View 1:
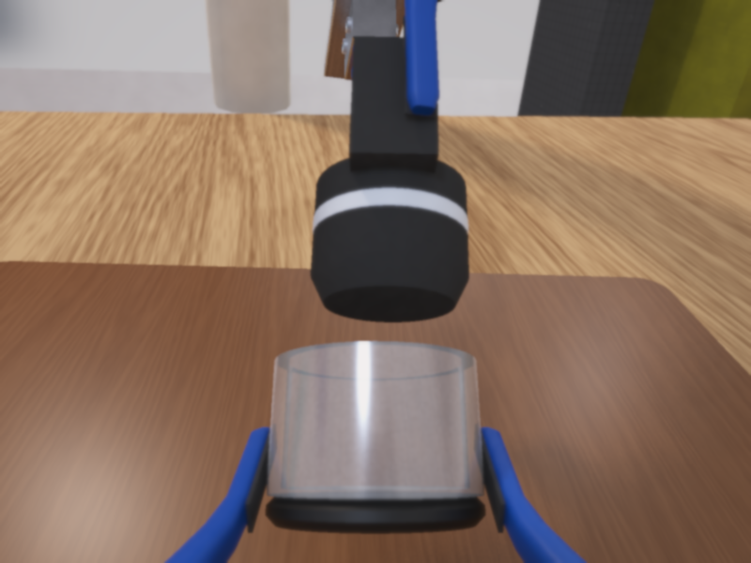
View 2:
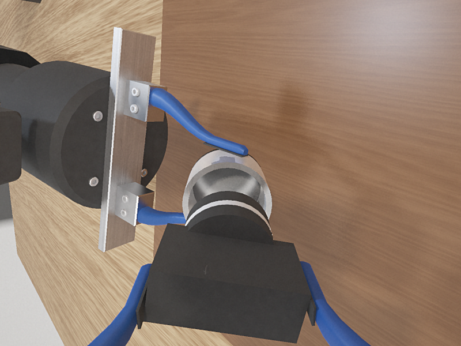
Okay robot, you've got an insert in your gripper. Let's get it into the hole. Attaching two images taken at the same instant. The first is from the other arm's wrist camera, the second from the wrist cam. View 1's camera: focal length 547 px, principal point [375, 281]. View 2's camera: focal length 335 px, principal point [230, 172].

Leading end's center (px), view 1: [389, 306]
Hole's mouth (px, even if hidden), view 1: [375, 364]
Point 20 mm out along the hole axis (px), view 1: [375, 258]
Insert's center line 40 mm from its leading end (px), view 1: [392, 119]
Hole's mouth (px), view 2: [227, 205]
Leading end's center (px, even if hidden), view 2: [227, 223]
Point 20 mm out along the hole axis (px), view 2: [227, 228]
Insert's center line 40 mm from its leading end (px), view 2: [226, 298]
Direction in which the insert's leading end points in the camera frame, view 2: [0.00, -0.32, 0.95]
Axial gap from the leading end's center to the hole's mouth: 10.7 mm
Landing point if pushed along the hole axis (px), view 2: [227, 211]
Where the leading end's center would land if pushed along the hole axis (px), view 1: [389, 364]
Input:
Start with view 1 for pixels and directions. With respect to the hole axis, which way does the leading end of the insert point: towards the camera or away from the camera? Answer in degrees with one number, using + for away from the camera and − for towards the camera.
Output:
0.8
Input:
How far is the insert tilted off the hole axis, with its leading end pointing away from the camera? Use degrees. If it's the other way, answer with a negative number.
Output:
0.8
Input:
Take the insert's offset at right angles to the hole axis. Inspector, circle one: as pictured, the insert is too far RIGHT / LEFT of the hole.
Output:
Right
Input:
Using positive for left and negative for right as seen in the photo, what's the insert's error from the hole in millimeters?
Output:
-2.5 mm
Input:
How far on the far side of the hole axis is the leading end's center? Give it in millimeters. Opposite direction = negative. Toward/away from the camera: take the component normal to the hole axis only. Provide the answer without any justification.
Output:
0.5
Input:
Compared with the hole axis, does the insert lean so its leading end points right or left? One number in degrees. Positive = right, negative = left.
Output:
-1.4
